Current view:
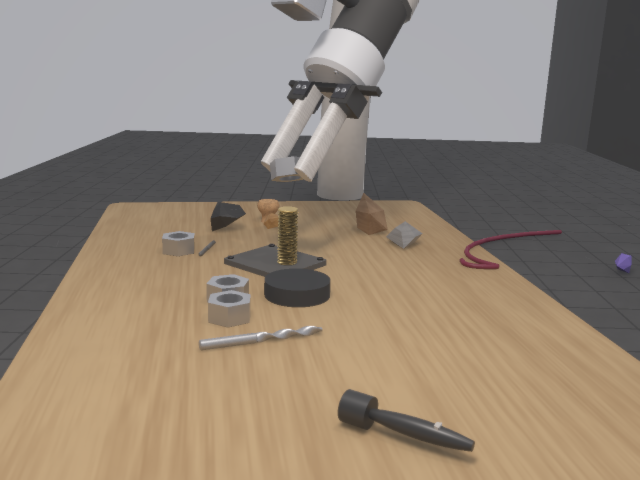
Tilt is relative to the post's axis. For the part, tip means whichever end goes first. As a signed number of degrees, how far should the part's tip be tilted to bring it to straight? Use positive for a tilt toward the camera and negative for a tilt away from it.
-21.9°
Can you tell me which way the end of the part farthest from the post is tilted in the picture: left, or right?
Left
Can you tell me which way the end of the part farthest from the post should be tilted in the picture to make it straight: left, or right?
Right
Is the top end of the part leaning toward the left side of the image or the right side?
Left side
